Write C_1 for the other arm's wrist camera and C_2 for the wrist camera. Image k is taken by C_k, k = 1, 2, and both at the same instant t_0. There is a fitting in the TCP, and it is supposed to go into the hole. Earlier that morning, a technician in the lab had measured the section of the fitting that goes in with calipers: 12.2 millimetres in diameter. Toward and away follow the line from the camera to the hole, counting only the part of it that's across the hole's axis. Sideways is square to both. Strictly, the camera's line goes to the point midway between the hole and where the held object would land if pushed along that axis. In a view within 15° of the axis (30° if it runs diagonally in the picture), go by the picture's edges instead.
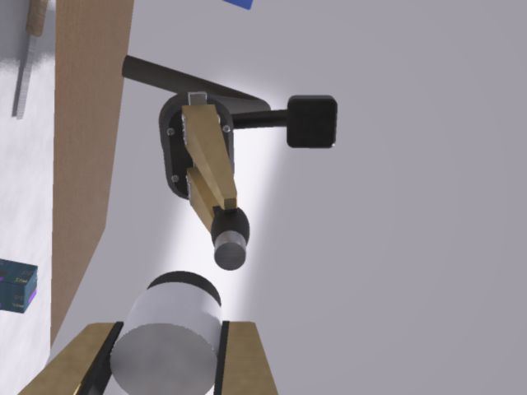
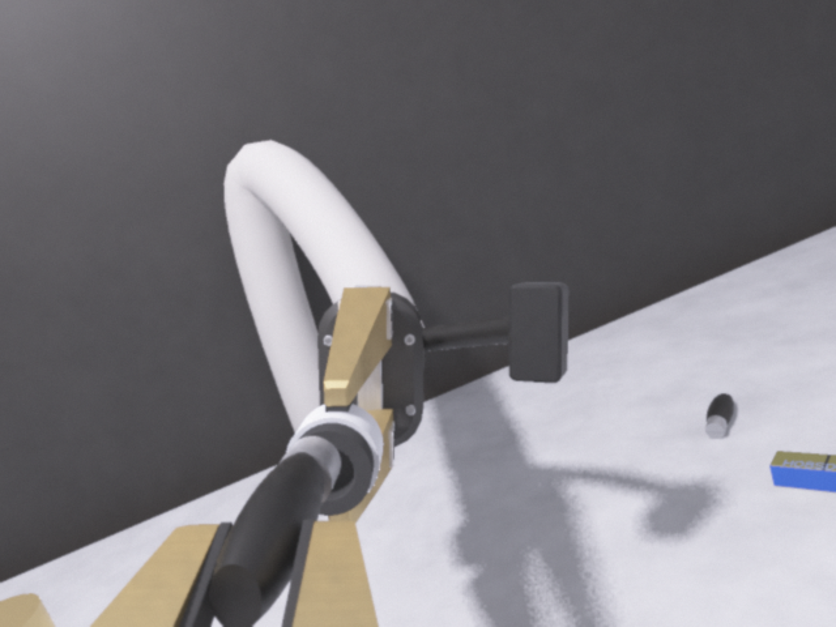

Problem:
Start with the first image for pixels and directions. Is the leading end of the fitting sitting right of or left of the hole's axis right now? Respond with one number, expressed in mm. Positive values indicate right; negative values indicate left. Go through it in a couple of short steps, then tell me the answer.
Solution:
Tip at [230, 256], hole at [182, 303]
Gap along the axis ≈ 26.4 mm
Pushed straight in, it lands at [224, 300]
Its miss has a component of 40.4 px right
Scale that way ≈ 3.29 px/mm
Offset = 40.4 / 3.29 = 12.3 mm
Answer: 12.3
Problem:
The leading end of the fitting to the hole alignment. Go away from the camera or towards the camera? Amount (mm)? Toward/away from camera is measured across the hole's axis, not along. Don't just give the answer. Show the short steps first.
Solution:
The first image: tip at [230, 256], hole at [182, 303]
The second image: tip at [314, 461], hole at [328, 473]
Let g be the gap along the axis, d the offset away from the first image's camera, and s the offset to the right in the first image
s ≈ 12.3 mm
In the first image it looks 20.1 mm out along the axis: 0.61 g - 0.79 d + 0.06 s = 20.1
In the second image it looks -1.4 mm out along the axis: 0.38 g + 0.54 d - 0.75 s = -1.4
Solving: g = 26.4 mm, d = -4.1 mm
Answer: 4.1 mm away
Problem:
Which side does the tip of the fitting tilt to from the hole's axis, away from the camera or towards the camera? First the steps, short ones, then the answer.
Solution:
Tip at [230, 256]
30 mm back along its center line: [230, 226]
If it were straight, that would be at [234, 222]
The difference has a component of 4.6 px away from the camera
At about 2.05 px/mm, that's 4.6 / 2.05 = 2.2 mm
Its rear end leans asin(2.2 / 30) = 4° that way, so its tip points towards the camera
Answer: Towards
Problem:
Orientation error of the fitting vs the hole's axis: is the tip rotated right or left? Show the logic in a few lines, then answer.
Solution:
Tip at [230, 256]
30 mm back along its center line: [230, 226]
If it were straight, that would be at [234, 222]
The difference has a component of 3.0 px left
At about 2.26 px/mm, that's 3.0 / 2.26 = 1.3 mm
Its rear end leans asin(1.3 / 30) = 2° that way, so its tip points right
Answer: Right
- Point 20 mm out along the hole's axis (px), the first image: [192, 269]
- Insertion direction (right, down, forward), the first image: [0.02, 0.36, -0.93]
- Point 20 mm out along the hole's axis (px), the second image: [315, 505]
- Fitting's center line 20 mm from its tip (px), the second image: [289, 503]
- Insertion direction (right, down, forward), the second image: [0.00, -0.11, 0.99]
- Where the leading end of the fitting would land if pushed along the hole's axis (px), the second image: [331, 427]
